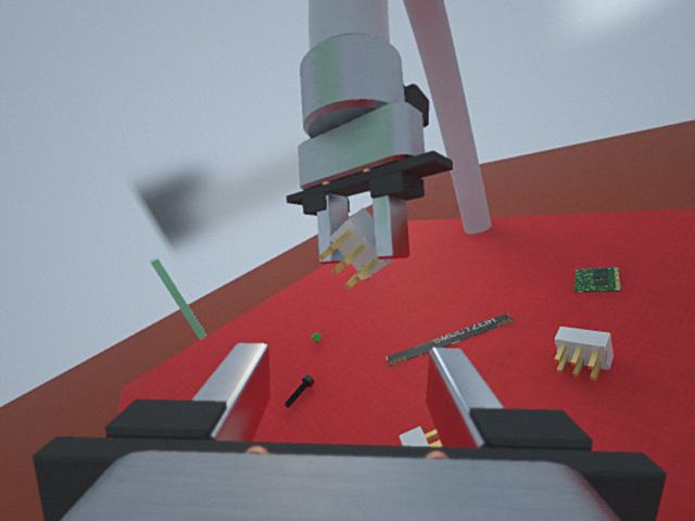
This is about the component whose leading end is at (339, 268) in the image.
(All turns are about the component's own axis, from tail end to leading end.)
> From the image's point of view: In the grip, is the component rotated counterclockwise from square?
yes
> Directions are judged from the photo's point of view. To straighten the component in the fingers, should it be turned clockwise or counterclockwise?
clockwise
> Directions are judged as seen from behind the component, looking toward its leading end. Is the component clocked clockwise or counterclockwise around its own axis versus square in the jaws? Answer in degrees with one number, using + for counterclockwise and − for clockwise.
-25
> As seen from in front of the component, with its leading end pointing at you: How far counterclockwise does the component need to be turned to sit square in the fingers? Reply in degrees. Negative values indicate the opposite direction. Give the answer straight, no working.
-25
